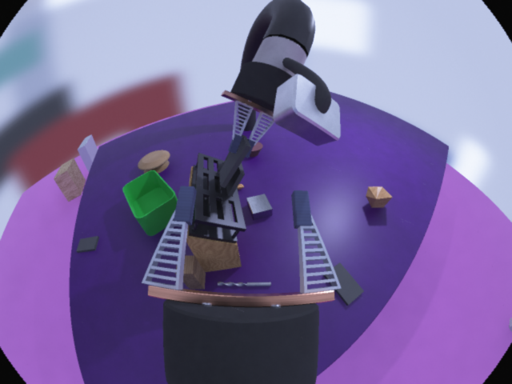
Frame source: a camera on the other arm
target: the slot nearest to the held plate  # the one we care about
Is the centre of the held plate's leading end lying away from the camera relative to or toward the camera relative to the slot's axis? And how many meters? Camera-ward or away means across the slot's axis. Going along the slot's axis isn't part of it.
Unclear from this view: probably between 0.0070 m toward and 0.0050 m away. I'd look again from closer, or from another side.

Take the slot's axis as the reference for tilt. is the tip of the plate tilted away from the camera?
no

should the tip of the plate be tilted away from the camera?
yes

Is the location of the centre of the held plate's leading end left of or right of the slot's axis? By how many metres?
0.0028 m right

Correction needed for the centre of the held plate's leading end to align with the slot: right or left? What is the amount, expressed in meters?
0.0028 m left

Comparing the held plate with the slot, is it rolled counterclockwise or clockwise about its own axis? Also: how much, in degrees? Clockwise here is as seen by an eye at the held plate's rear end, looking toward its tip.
2 deg clockwise

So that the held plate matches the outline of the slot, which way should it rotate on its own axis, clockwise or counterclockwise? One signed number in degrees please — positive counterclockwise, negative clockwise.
+2
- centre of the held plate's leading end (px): (221, 179)
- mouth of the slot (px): (217, 184)
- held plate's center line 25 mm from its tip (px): (230, 166)
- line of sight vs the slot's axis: 56 deg
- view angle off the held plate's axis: 62 deg
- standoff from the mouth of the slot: 0.0120 m
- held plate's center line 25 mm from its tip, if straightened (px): (229, 166)
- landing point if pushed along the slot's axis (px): (218, 185)
